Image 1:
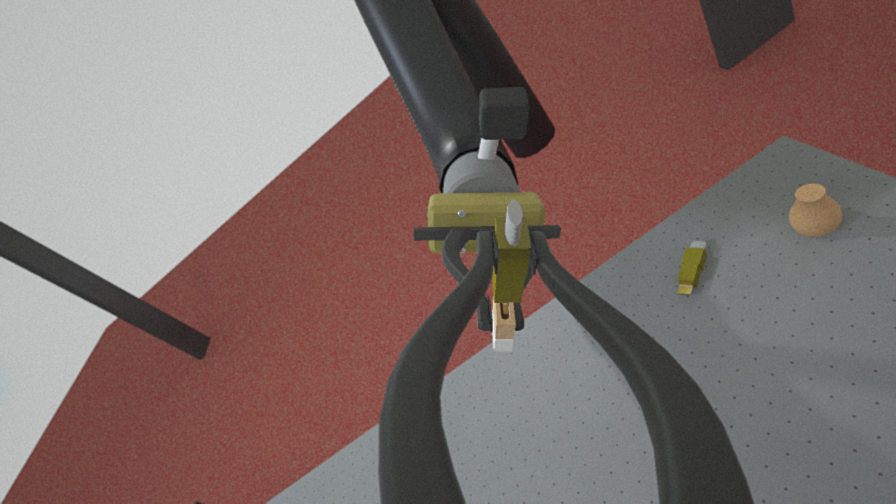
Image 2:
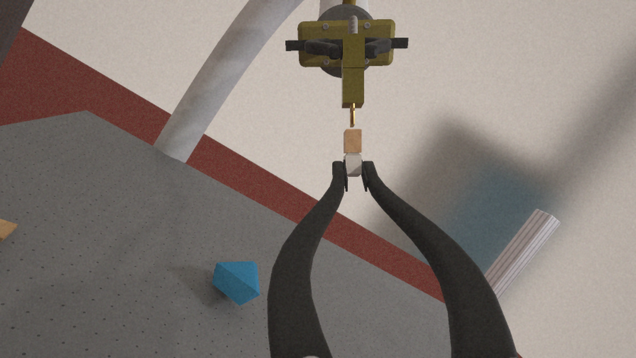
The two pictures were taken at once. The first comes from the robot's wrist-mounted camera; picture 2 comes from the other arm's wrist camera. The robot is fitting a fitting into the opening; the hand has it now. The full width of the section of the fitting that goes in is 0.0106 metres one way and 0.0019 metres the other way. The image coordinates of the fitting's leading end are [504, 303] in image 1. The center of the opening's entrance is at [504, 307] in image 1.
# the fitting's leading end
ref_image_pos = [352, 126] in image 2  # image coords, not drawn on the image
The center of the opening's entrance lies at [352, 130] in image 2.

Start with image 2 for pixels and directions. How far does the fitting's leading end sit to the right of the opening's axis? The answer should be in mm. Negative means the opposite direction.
0
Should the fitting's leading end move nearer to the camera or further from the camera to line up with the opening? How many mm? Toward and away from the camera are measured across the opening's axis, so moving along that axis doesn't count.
0 mm
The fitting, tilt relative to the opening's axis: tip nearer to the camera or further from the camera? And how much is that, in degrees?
3° nearer
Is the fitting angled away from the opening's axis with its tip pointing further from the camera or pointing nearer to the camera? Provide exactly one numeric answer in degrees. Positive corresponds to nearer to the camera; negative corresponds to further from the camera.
3
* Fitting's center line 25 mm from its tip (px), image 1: [508, 267]
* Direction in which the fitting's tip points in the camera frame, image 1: [0.04, 0.64, 0.77]
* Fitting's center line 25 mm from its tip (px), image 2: [352, 78]
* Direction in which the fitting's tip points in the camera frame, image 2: [0.00, 1.00, 0.01]
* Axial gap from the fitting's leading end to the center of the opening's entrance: 2 mm
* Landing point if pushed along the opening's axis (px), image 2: [352, 130]
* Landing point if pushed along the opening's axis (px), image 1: [504, 307]
